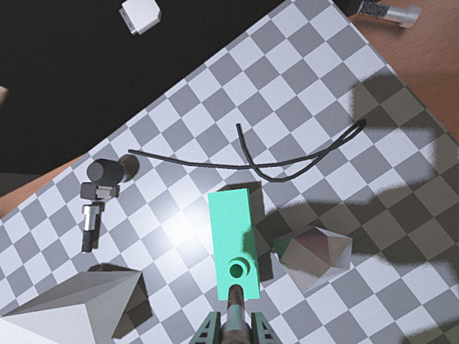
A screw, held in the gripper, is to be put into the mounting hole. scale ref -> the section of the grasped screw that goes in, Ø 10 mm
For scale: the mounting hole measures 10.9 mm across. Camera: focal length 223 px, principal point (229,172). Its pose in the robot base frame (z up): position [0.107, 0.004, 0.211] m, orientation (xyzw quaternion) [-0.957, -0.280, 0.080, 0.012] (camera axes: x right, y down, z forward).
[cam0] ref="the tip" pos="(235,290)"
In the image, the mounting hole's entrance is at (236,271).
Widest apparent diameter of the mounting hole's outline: 15 px
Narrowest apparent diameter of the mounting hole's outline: 14 px
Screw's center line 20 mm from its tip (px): (235,310)
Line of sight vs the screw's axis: 28.5°
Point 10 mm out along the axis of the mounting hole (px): (234,276)
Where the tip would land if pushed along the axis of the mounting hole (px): (240,273)
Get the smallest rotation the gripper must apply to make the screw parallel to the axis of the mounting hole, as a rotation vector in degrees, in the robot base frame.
[0, -8, 0]
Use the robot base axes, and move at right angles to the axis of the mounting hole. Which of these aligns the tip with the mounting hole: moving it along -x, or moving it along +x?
-x
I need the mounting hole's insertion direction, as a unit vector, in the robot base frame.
[0.00, 0.00, -1.00]
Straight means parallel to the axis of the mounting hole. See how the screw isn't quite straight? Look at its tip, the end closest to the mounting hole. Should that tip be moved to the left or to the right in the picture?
Right
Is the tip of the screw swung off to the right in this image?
No.
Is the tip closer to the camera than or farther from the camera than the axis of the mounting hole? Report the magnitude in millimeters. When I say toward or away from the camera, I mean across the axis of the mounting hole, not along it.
0.8 mm farther
